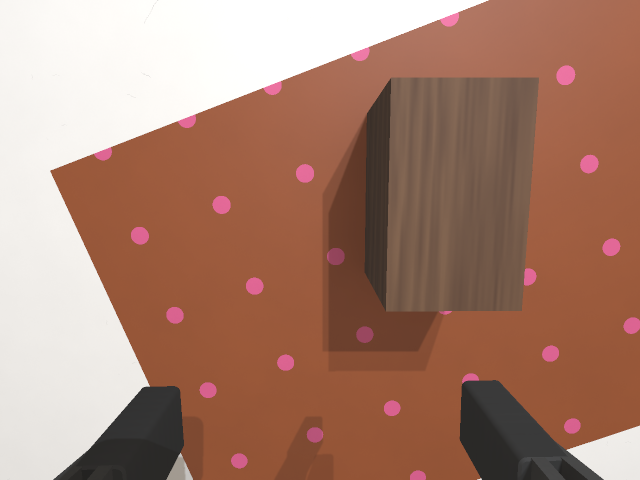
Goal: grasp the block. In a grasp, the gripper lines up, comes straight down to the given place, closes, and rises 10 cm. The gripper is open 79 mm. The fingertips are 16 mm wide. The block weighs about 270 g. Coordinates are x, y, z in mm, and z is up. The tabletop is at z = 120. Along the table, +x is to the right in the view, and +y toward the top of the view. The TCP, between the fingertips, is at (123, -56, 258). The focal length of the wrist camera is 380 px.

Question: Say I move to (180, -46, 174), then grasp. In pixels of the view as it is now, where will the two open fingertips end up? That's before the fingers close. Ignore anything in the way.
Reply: (355, 297) and (513, 295)

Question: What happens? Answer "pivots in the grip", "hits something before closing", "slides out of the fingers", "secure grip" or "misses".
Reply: secure grip
